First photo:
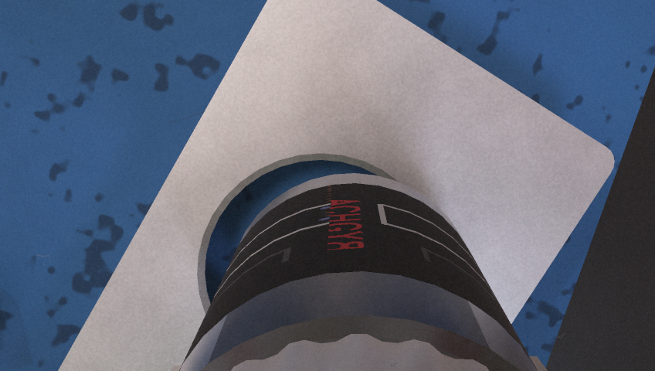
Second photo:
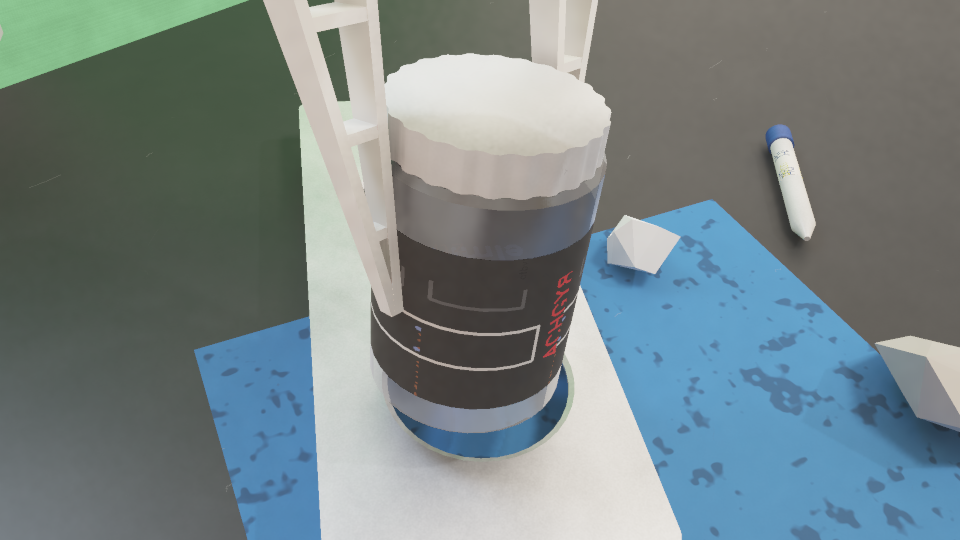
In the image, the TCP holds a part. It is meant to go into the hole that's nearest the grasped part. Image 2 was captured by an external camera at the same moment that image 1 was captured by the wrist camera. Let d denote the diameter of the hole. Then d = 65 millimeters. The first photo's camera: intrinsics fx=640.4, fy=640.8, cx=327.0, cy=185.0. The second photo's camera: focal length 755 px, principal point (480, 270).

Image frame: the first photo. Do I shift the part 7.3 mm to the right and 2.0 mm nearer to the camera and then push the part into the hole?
Not yet. That move goes the wrong way. Swing the part's back end 7° to the right, pivoting on its leading end. Shift the part 7.3 mm to the left and 2.0 mm nearer to the camera. Then push it straight in.
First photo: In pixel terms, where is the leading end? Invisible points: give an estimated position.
(351, 288)
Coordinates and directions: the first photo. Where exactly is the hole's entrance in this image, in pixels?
(319, 273)
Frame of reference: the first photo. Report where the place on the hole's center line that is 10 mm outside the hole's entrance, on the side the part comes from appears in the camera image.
(321, 284)
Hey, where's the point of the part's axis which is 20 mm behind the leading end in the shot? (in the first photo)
(352, 322)
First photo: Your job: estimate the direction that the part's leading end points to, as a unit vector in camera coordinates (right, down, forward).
[0.02, -0.24, 0.97]
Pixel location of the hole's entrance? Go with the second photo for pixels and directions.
(478, 377)
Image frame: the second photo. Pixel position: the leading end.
(464, 363)
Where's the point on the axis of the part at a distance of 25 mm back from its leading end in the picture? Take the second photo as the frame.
(471, 307)
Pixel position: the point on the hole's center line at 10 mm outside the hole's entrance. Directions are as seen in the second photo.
(480, 359)
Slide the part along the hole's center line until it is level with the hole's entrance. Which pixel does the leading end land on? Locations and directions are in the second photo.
(462, 387)
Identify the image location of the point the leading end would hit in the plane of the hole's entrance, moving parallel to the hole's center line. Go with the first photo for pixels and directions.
(345, 272)
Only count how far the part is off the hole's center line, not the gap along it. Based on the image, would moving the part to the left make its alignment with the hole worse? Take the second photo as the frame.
Yes
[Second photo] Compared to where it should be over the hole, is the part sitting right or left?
left
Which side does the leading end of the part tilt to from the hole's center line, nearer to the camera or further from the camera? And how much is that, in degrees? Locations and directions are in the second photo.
7° nearer
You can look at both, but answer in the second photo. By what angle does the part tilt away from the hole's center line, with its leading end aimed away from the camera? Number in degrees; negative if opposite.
-7
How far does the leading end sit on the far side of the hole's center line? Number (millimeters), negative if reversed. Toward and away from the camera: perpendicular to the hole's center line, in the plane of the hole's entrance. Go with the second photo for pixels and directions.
-5.4
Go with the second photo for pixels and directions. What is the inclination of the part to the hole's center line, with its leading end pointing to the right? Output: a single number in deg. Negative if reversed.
-1
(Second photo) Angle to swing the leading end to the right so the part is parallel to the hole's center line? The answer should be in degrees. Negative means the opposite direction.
1
